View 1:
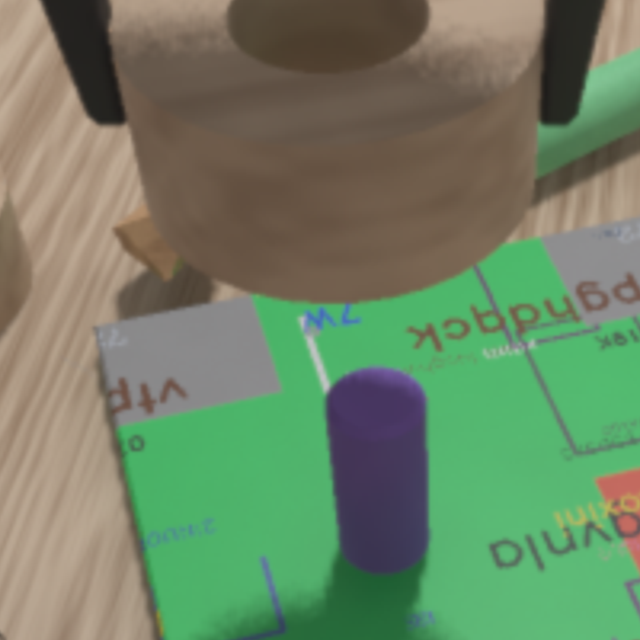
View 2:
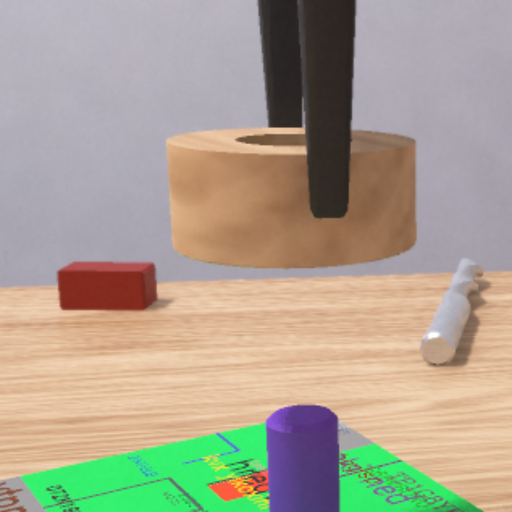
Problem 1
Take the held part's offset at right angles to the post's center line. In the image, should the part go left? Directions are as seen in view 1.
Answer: No
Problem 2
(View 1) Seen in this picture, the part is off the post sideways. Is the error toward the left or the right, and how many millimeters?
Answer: Toward the left, 2.1 mm
